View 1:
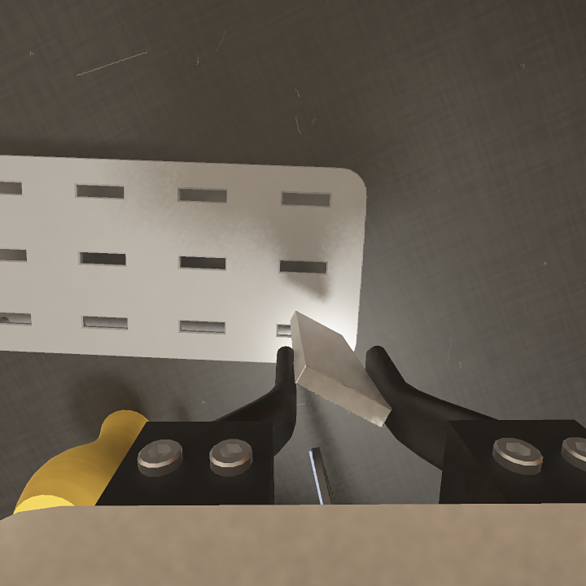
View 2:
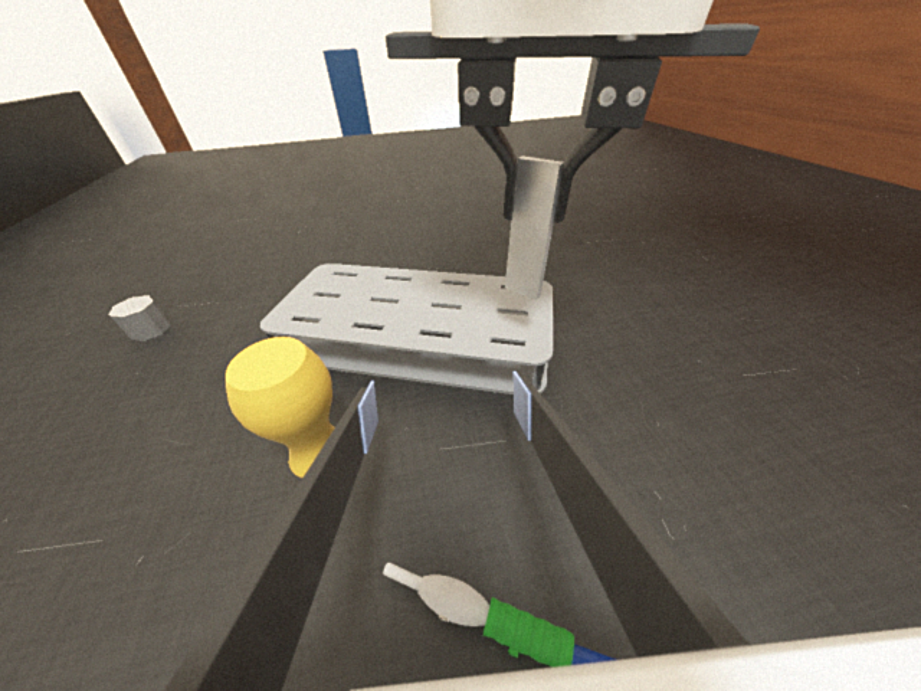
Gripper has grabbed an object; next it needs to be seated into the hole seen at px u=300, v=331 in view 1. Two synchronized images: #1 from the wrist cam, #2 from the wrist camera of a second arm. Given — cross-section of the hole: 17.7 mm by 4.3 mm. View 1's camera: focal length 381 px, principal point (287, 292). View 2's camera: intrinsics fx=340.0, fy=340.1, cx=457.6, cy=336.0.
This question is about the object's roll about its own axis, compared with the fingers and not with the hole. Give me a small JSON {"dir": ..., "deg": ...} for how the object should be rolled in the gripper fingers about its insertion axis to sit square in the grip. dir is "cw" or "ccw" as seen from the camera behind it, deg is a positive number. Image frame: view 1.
{"dir": "ccw", "deg": 28}
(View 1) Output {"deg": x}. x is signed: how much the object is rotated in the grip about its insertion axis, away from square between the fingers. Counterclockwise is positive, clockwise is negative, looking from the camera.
{"deg": -28}
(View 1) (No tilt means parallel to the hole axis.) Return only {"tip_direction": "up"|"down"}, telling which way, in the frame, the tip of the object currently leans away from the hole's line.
{"tip_direction": "down"}
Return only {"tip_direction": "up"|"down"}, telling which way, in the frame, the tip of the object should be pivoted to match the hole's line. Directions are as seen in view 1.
{"tip_direction": "up"}
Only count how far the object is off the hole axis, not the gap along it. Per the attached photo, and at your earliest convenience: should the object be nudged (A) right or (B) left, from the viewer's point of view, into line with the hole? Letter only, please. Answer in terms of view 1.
B
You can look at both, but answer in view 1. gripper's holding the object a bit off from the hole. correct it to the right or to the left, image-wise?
to the left
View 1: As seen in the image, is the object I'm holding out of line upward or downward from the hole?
upward
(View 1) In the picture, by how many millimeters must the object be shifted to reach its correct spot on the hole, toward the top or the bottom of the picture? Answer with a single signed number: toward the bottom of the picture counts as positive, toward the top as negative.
+8 mm
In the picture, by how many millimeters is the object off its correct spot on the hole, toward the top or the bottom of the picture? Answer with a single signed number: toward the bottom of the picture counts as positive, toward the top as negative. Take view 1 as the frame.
-8 mm
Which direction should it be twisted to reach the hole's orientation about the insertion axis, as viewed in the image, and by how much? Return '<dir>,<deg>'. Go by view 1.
counterclockwise,26
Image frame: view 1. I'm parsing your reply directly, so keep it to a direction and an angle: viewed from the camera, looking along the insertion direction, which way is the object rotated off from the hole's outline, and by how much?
clockwise 26°
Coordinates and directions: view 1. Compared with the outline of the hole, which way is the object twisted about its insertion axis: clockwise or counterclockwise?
It's twisted clockwise.
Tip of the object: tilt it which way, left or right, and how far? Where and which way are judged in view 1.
2° to the right
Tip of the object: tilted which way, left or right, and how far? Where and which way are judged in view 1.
2° to the left
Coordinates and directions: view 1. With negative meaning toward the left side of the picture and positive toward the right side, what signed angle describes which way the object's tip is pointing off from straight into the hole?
-2°
